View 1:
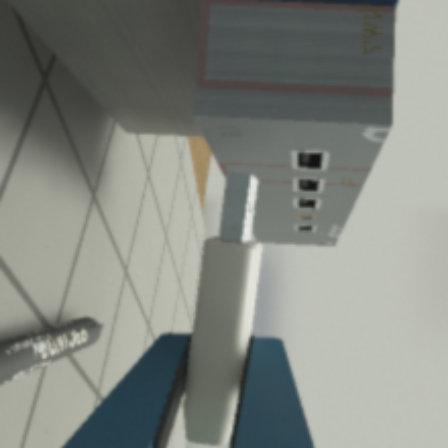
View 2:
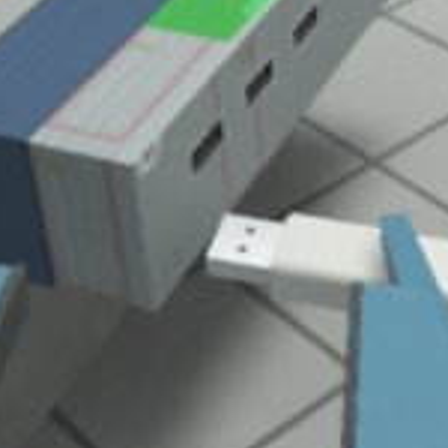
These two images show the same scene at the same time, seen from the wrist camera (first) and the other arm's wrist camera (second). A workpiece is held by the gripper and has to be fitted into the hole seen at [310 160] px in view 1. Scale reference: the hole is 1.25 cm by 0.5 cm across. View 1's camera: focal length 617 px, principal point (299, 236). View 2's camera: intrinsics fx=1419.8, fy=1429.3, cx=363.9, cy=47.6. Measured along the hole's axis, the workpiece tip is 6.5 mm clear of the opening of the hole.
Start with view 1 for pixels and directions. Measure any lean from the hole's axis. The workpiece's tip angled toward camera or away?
toward
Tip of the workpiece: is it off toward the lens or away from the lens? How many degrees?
Toward the lens, 10°
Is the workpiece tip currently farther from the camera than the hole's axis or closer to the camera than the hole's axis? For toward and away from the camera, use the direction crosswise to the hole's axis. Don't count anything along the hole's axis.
closer
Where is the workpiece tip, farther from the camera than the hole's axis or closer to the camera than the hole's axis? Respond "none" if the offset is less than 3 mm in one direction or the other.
closer
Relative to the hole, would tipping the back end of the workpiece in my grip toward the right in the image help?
Yes
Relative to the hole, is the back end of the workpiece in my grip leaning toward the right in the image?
No
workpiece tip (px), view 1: (242, 175)
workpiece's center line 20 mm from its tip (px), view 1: (228, 283)
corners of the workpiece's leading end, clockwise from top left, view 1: (226, 171), (252, 174), (257, 179), (234, 175)
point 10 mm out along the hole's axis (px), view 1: (307, 209)
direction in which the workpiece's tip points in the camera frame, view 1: [0.13, -0.99, -0.04]
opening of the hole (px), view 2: (207, 146)
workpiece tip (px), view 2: (216, 244)
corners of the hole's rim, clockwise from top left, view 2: (221, 117), (223, 138), (192, 176), (190, 154)
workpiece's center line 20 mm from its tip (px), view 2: (323, 262)
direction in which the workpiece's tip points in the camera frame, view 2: [-0.98, -0.15, 0.15]
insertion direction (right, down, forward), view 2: [-0.93, -0.17, 0.34]
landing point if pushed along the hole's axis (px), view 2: (184, 236)
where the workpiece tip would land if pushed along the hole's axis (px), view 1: (245, 140)
